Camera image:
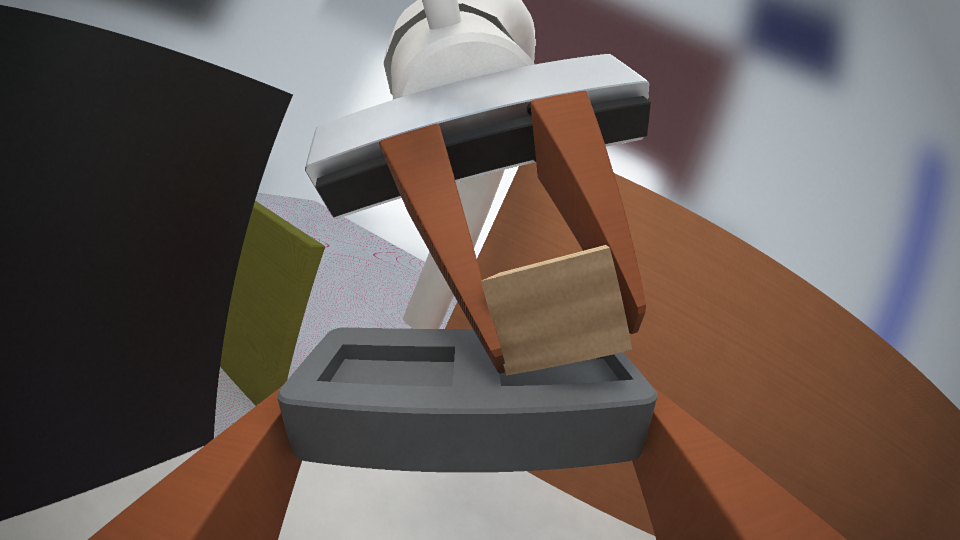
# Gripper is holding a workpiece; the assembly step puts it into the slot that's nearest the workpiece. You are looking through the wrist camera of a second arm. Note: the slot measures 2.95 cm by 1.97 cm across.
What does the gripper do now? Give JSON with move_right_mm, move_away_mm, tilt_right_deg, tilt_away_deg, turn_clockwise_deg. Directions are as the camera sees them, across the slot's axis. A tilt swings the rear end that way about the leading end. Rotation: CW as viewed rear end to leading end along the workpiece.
{"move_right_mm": -2.0, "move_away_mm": 4.6, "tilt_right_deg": 18, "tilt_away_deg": -8, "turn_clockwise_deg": -17}

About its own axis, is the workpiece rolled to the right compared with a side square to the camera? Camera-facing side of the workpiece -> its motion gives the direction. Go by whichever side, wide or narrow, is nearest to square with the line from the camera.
No

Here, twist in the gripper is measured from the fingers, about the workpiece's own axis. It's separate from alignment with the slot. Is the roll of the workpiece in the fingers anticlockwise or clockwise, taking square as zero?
Clockwise

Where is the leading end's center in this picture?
x=570, y=351

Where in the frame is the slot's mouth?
x=560, y=362

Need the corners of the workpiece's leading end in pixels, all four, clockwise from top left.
x=520, y=352, x=625, y=329, x=632, y=350, x=506, y=375

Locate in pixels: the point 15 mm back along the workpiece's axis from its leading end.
x=554, y=285

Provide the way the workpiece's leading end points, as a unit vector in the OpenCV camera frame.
[0.26, 0.96, 0.03]

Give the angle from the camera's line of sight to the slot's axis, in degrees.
63

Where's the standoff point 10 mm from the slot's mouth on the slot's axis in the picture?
x=564, y=323

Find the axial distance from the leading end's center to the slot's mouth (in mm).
5.2

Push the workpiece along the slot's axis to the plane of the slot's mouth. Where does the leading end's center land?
x=568, y=372
